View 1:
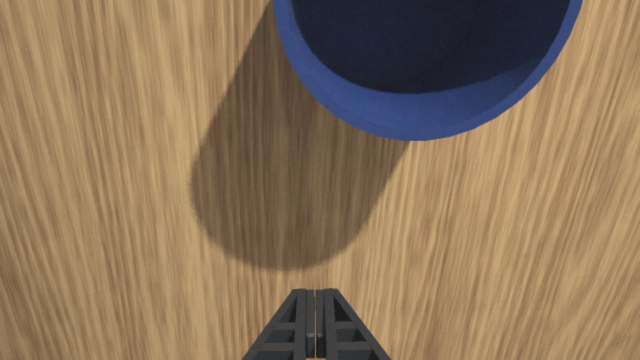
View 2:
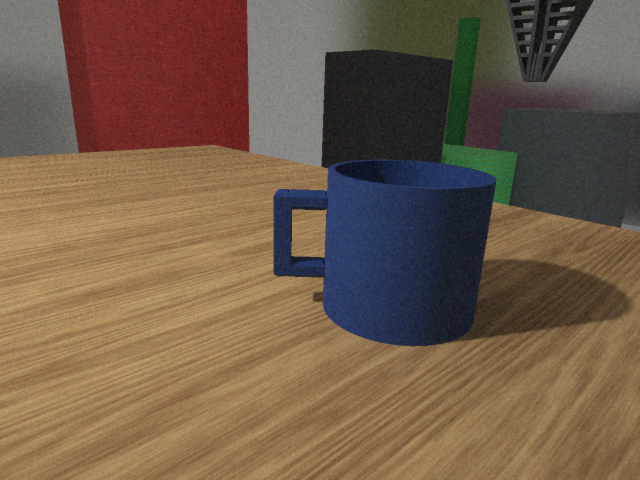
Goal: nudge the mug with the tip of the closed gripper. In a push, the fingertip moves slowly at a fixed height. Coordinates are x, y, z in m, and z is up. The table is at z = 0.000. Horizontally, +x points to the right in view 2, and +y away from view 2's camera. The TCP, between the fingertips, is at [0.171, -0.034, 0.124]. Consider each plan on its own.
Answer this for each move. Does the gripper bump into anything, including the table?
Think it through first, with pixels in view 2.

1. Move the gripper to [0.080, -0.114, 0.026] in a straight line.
Path of the gripper's tip: [534, 81] to [368, 309]
Height above the table: 0.124 m to 0.026 m
After 0.096 m, a finger hits the mug at [459, 186].
Answer: Yes

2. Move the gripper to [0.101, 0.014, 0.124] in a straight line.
Path of the gripper's tip: [534, 81] to [391, 79]
Height above the table: 0.124 m to 0.124 m
Nothing is in the way.
Answer: No
